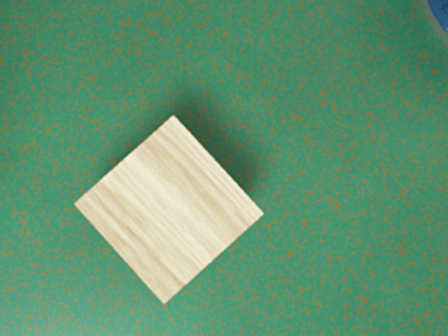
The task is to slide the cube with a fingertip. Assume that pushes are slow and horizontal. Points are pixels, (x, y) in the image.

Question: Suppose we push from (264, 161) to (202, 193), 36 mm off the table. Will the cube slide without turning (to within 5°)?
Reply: Yes
